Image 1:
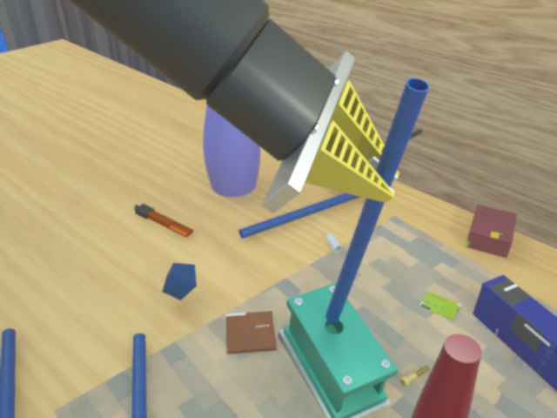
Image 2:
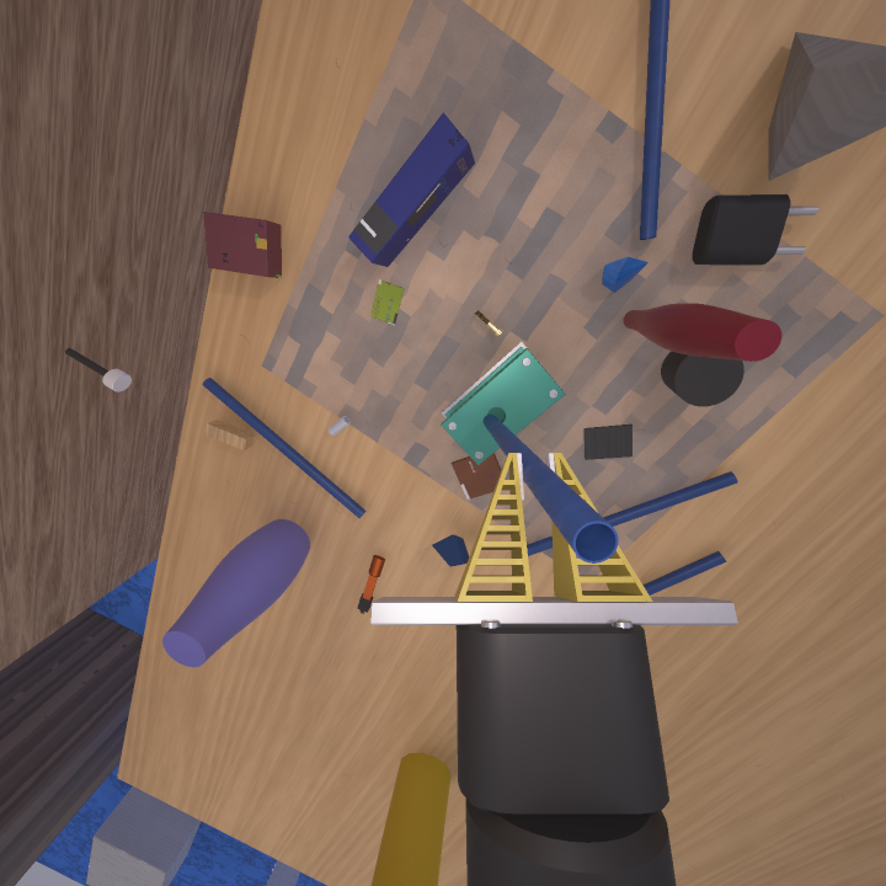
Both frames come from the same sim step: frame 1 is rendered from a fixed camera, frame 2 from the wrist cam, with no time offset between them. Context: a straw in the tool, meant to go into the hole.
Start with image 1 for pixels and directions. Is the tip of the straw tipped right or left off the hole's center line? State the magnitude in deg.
Left, 4.6 degrees
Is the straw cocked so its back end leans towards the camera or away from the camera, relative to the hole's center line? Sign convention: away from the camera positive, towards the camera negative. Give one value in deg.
-5.6
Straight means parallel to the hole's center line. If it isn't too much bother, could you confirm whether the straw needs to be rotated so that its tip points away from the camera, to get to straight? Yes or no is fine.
No
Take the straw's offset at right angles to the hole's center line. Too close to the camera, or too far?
Too far.
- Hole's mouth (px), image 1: (334, 326)
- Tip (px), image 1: (332, 316)
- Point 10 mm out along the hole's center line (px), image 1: (336, 316)
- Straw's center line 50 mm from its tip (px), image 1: (349, 269)
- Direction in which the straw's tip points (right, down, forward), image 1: [-0.11, 0.67, 0.73]
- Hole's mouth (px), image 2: (496, 416)
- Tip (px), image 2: (490, 421)
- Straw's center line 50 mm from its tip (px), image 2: (502, 435)
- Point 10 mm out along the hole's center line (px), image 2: (497, 419)
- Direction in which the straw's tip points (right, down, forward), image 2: [0.00, -0.20, 0.98]
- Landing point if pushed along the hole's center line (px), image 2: (489, 419)
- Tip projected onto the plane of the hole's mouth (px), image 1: (331, 320)
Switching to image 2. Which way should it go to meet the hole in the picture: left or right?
Right
